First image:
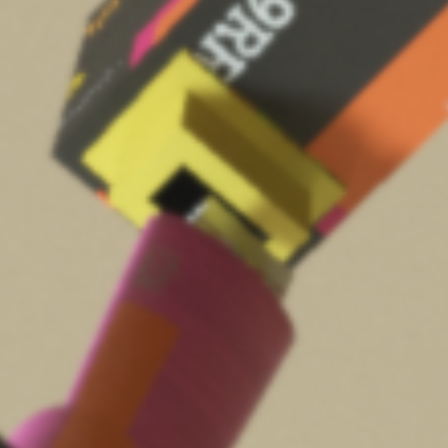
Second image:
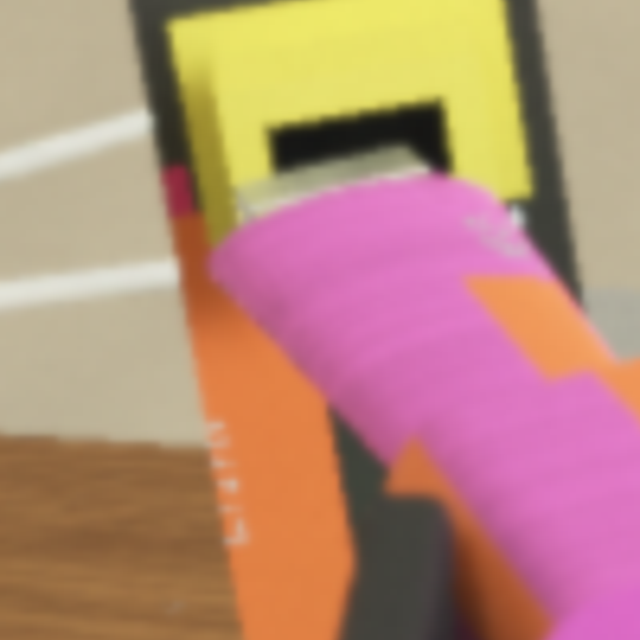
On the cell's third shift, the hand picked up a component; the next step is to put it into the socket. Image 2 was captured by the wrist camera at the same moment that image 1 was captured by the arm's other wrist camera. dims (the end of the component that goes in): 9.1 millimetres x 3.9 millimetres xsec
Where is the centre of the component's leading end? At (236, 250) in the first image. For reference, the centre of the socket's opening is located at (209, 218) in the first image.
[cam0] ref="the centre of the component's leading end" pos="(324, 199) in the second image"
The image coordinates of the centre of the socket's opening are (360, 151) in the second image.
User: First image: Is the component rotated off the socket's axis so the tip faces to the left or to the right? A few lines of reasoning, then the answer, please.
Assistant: Tip at (236, 250)
30 mm back along its center line: (163, 395)
If it were straight, that would be at (217, 440)
The difference has a component of 58.9 px to the left
At about 14.79 px/mm, that's 58.9 / 14.79 = 4.0 mm
Its back end leans asin(4.0 / 30) = 8° that way, so its tip points to the right
Answer: right
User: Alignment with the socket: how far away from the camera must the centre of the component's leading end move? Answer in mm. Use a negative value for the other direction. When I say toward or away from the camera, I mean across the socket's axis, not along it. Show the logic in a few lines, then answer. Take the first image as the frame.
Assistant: The first image: tip at (236, 250), socket at (209, 218)
The second image: tip at (324, 199), socket at (360, 151)
Let g be the gap along the axis, d the offset away from the first image's camera, and s the offset to the right in the first image
s ≈ 2.5 mm
In the first image it looks 2.2 mm out along the axis: 0.42 g + 0.91 d - 0.01 s = 2.2
In the second image it looks 2.1 mm out along the axis: 0.27 g - 0.79 d + 0.55 s = 2.1
Solving: g = 4.2 mm, d = 0.5 mm
Answer: -0.5
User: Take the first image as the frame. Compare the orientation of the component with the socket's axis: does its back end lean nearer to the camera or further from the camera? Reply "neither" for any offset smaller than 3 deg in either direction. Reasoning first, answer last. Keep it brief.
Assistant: If it were straight, the component would be seen about 26° from end-on
It's seen about 21° from end-on
Its back end leans 26 - 21 = 5° nearer to the camera, so its tip points further from the camera
Answer: nearer
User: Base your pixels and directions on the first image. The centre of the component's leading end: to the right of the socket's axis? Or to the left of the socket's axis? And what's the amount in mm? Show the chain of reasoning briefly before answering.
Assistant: Tip at (236, 250), socket at (209, 218)
Gap along the axis ≈ 4.3 mm
Pushed straight in, it lands at (239, 227)
Its miss has a component of 30.9 px to the right
Scale that way ≈ 12.53 px/mm
Offset = 30.9 / 12.53 = 2.5 mm
Answer: 2.5 mm right
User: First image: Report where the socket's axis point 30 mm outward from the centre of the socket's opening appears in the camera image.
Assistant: (185, 400)
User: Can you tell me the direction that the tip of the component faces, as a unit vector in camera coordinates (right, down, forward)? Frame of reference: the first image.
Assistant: [0.23, -0.41, 0.88]
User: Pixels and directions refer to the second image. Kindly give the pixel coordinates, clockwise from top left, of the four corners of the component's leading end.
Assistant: (236, 184), (398, 147), (410, 214), (249, 252)
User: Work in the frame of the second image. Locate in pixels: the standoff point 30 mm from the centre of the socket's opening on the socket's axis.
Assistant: (394, 326)
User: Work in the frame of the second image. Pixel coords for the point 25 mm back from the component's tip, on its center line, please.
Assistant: (434, 332)
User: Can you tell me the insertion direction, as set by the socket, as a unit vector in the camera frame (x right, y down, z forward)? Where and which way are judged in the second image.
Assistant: [-0.13, -0.26, 0.96]
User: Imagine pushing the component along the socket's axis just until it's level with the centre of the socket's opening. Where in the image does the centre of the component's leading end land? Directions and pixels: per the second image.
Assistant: (320, 177)
